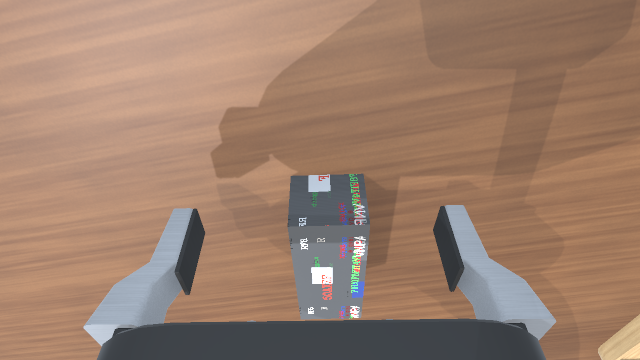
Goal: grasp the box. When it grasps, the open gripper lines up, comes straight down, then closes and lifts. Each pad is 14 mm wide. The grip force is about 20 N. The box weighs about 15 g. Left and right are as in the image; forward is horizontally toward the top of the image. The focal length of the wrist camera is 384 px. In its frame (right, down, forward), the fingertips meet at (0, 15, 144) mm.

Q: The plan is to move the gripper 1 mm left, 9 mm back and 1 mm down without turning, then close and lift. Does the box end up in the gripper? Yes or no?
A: Yes

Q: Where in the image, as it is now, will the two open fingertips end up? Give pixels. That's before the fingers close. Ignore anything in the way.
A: (205, 234) and (429, 232)

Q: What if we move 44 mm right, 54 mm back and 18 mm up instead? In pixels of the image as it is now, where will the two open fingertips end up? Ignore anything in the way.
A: (319, 329) and (518, 327)

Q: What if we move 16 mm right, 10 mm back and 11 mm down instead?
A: (252, 214) and (464, 212)

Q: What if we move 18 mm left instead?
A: (152, 221) and (387, 218)

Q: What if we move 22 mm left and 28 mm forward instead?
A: (116, 166) and (387, 163)
